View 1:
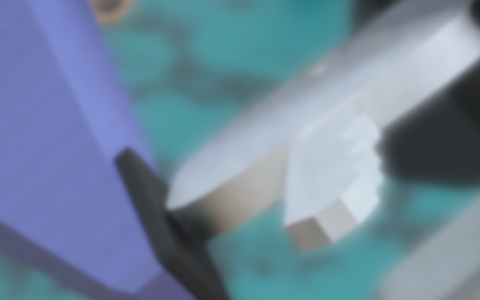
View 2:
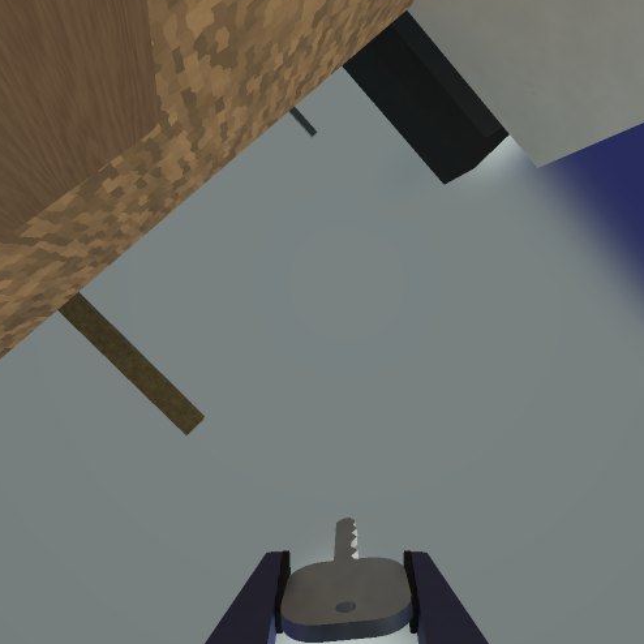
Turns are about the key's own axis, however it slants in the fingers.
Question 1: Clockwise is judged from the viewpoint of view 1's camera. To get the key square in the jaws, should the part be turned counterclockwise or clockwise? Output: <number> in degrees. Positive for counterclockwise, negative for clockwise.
5
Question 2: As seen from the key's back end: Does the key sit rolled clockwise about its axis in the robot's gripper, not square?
no
